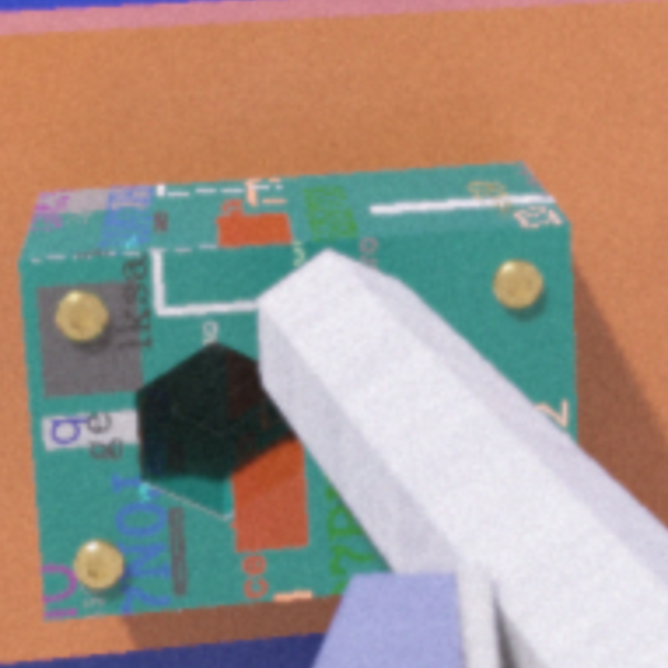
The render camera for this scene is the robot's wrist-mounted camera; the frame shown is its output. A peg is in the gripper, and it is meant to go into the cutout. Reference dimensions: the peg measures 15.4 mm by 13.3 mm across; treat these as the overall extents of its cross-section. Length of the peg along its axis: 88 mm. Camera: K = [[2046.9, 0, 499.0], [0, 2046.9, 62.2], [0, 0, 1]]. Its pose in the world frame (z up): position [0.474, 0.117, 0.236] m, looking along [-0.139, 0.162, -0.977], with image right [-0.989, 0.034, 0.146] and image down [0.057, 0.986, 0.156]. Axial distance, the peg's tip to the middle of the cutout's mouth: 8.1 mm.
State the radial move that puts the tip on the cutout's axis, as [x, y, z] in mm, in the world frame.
[10.6, 11.4, 0.0]
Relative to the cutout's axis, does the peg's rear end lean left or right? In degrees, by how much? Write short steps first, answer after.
Tip at [330, 330]
50 mm back along its center line: [510, 536]
If it were straight, that would be at [379, 541]
The difference has a component of 132.3 px right
At about 14.78 px/mm, that's 132.3 / 14.78 = 9.0 mm
Its rear end leans asin(9.0 / 50) = 10° that way, so its tip points left
=> 10 degrees right
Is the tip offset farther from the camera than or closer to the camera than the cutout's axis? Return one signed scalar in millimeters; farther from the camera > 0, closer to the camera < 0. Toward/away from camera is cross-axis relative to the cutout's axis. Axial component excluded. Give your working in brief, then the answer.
Tip at [330, 330], cutout at [219, 430]
Gap along the axis ≈ 8.1 mm
Pushed straight in, it lands at [325, 306]
Its miss has a component of 108.1 px closer to the camera
Scale that way ≈ 10.13 px/mm
Offset = 108.1 / 10.13 = 10.7 mm
=> -10.7
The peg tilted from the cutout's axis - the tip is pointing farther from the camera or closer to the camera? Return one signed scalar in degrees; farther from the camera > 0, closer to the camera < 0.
-2
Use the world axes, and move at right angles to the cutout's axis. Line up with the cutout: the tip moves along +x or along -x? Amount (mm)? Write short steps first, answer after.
Move right ≈ -11.3 mm, along [-1.00, -0.07, 0.00]
Move farther from the camera ≈ 10.7 mm, along [-0.07, 1.00, 0.00]
x: -11.3 × -1.0 + 10.7 × -0.07 = 10.6 mm
=> 10.6 mm +x
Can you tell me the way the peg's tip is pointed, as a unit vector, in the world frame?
[0.18, -0.02, -0.98]
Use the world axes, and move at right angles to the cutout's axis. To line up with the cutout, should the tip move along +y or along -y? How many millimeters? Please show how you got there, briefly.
Move right ≈ -11.3 mm, along [-1.00, -0.07, 0.00]
Move farther from the camera ≈ 10.7 mm, along [-0.07, 1.00, 0.00]
y: -11.3 × -0.07 + 10.7 × 1.0 = 11.5 mm
=> 11.5 mm +y
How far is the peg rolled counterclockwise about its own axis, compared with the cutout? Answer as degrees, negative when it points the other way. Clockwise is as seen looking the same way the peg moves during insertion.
0
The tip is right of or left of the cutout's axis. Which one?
Right
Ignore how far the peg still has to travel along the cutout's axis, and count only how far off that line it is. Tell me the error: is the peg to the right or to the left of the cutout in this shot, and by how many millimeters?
To the right, 11.3 millimeters
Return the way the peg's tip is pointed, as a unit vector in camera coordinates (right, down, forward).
[-0.32, -0.16, 0.93]
